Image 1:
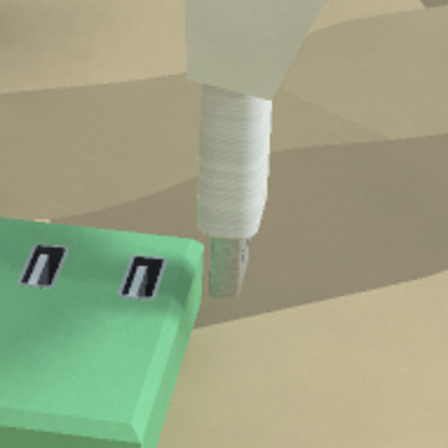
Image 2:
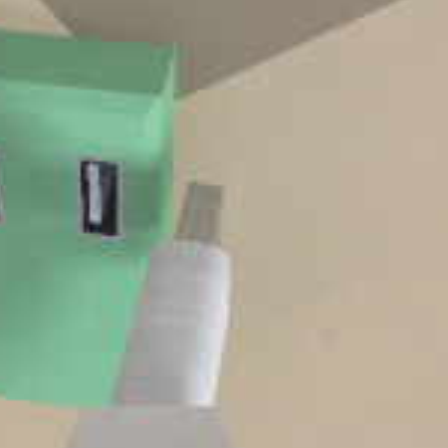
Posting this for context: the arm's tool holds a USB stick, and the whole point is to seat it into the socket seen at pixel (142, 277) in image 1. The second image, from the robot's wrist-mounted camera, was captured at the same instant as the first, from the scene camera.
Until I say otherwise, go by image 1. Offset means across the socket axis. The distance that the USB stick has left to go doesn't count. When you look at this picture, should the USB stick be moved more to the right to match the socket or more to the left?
left

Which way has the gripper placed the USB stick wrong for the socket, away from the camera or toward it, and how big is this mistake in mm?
Toward the camera, 2 mm.

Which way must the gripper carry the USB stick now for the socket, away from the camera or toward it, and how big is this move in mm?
Away from the camera, 2 mm.

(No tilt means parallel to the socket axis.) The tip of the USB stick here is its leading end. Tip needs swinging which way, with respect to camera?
Toward the camera.

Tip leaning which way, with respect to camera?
Away from the camera.

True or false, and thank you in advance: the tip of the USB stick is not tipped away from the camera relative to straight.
False
